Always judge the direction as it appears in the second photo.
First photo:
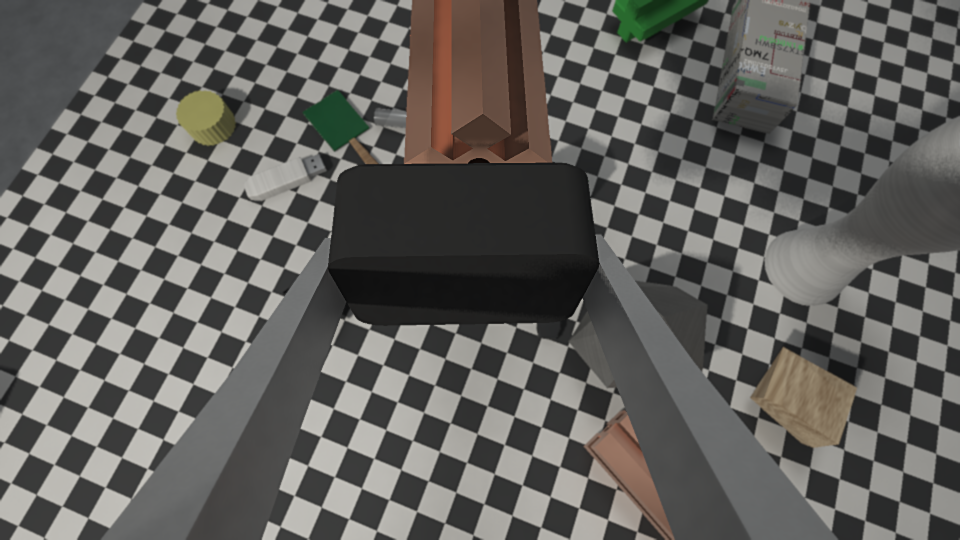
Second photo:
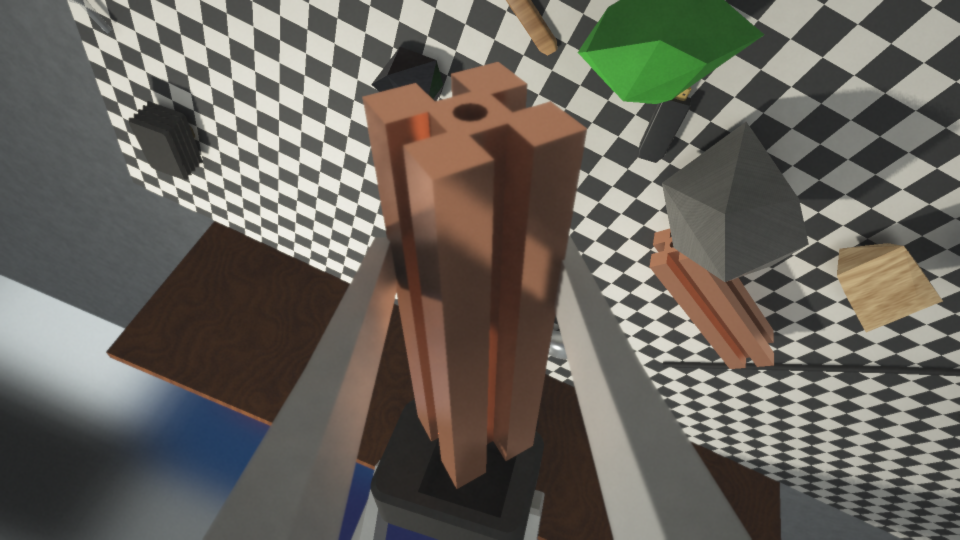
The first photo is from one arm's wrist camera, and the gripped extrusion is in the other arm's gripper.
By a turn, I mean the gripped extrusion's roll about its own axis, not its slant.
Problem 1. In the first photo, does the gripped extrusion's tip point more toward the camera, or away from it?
Toward
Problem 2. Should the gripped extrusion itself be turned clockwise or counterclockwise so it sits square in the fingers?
Clockwise
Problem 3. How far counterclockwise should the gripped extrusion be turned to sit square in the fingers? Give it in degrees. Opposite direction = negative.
-29
